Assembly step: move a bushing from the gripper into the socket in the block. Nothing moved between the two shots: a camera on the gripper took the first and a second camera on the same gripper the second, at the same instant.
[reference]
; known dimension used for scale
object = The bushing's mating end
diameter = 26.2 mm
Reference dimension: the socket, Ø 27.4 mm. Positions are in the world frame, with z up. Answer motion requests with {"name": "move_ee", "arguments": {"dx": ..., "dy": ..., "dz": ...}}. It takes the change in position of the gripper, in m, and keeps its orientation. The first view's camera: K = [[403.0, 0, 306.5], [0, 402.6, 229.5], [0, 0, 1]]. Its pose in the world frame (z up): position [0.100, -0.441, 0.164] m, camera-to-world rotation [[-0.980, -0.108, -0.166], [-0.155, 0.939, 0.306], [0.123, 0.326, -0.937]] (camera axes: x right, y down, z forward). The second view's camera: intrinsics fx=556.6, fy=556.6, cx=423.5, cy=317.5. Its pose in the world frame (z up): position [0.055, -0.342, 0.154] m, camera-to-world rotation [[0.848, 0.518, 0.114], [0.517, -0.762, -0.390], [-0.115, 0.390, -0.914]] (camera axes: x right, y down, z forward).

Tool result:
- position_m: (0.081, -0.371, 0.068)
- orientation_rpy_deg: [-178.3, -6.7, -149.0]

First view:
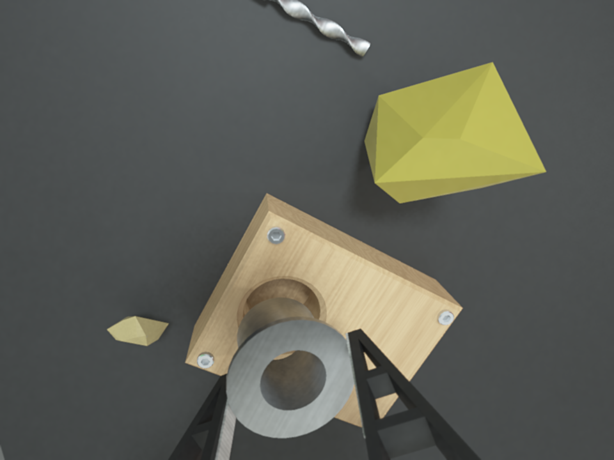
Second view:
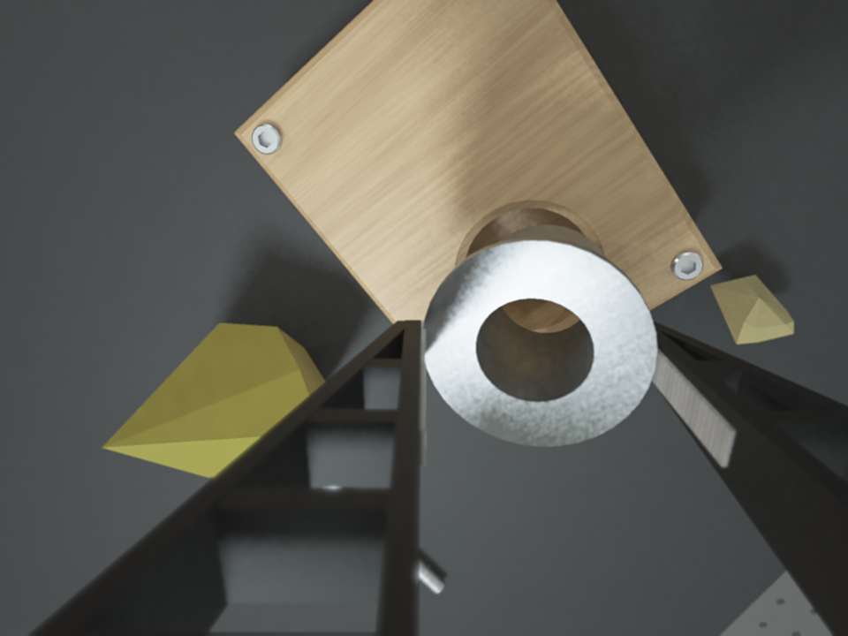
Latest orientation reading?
[-178.3, -6.7, -149.0]

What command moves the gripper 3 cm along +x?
{"name": "move_ee", "arguments": {"dx": 0.030, "dy": 0.000, "dz": 0.000}}
